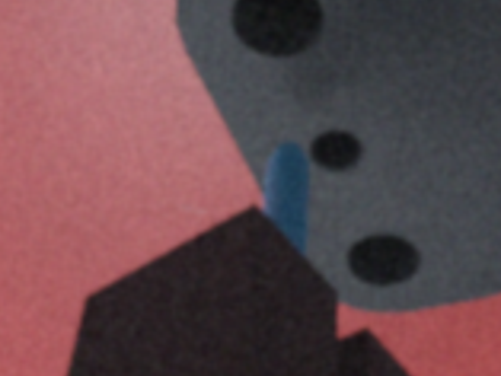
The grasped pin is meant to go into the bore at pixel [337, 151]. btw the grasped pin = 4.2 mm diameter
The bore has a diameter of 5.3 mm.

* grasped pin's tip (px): [289, 150]
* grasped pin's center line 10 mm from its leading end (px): [285, 213]
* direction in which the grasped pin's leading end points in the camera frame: [0.08, -0.78, 0.62]
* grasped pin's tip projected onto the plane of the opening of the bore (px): [293, 116]
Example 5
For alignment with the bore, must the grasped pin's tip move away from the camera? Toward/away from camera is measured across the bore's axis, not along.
yes
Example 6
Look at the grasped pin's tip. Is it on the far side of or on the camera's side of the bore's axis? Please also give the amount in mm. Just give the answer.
camera's side, 4 mm
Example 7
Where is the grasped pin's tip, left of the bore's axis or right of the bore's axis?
left
